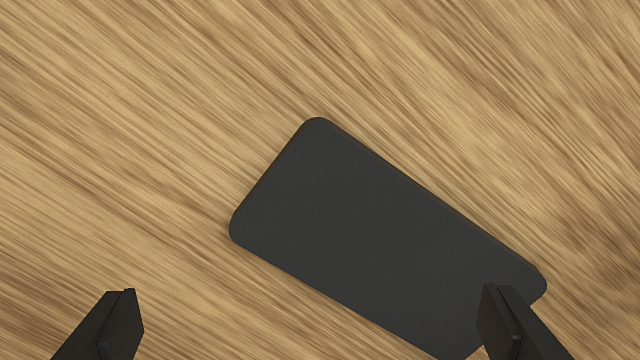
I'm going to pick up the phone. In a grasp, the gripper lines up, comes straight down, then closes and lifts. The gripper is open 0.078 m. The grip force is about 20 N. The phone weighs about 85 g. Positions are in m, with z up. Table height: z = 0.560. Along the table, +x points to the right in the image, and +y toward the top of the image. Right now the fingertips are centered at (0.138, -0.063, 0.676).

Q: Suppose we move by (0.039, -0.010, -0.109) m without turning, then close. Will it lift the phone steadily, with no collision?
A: No

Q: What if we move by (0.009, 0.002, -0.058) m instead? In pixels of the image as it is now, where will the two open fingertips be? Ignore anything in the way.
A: (220, 183) and (451, 181)

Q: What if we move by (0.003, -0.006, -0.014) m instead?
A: (171, 288) and (468, 284)
